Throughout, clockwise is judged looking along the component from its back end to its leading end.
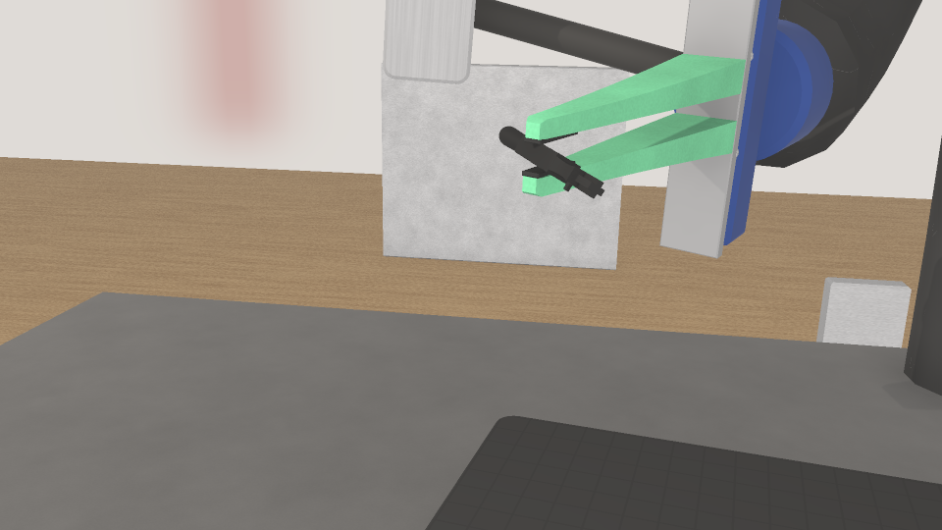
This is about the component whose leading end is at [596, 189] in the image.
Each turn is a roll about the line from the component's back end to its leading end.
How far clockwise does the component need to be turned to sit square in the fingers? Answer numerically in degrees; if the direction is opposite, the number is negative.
30
